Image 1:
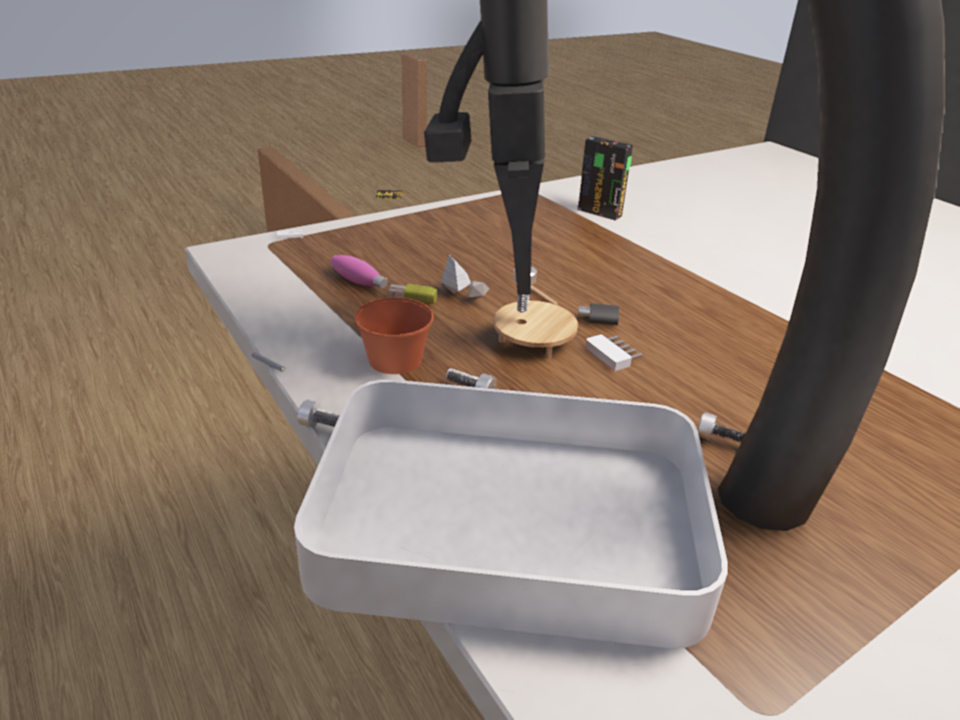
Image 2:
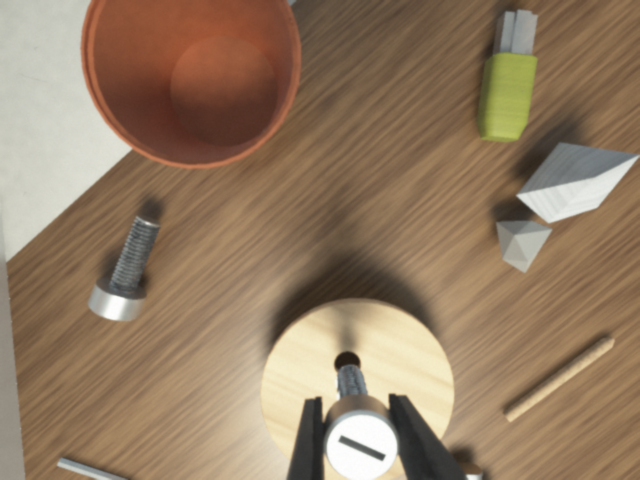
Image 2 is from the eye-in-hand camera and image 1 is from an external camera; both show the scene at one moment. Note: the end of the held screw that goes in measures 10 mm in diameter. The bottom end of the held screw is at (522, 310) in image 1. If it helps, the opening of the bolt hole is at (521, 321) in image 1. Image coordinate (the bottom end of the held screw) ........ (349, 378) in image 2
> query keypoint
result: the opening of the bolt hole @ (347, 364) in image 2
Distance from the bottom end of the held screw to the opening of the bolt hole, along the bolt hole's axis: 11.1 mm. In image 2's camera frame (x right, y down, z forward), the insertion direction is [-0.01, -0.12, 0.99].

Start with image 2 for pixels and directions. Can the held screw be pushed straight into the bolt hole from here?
Yes. It's lined up and straight, so guide it straight in.
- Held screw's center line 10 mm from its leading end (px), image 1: (523, 300)
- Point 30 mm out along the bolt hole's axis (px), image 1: (523, 290)
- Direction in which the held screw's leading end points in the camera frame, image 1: [-0.04, 0.84, 0.54]
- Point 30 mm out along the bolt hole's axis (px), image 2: (354, 407)
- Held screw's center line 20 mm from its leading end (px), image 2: (355, 409)
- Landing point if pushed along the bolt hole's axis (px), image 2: (347, 364)
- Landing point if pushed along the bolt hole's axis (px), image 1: (521, 321)
